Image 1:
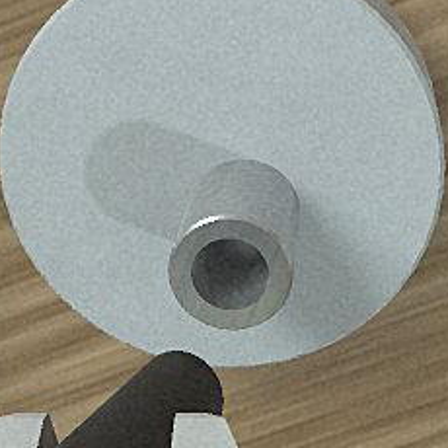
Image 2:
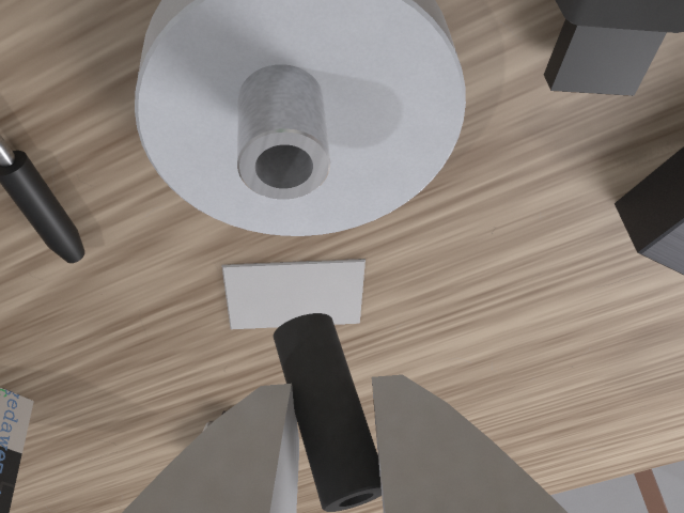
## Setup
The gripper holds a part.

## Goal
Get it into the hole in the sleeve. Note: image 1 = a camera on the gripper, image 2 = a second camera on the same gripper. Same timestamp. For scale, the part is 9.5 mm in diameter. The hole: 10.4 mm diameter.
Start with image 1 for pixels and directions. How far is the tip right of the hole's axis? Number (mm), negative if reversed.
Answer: -2.2

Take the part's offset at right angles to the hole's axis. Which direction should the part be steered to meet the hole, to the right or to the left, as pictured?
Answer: It should be steered to the right.

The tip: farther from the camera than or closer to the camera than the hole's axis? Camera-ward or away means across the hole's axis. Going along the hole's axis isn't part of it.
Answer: Closer

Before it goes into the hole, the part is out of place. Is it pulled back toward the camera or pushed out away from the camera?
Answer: Pulled back

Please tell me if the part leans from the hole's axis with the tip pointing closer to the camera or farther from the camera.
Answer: Farther

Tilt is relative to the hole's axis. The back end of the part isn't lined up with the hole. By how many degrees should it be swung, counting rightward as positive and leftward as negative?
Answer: +14°
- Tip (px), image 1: (179, 396)
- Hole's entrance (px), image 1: (230, 274)
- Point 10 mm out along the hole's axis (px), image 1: (221, 313)
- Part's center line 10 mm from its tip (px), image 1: (141, 437)
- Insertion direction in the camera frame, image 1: [0.04, -0.22, 0.97]
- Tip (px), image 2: (303, 328)
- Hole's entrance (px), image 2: (284, 167)
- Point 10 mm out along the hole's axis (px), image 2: (286, 206)
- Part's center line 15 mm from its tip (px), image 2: (331, 420)
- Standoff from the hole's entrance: 33.2 mm
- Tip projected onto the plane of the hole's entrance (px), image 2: (294, 181)
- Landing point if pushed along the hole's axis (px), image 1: (219, 248)
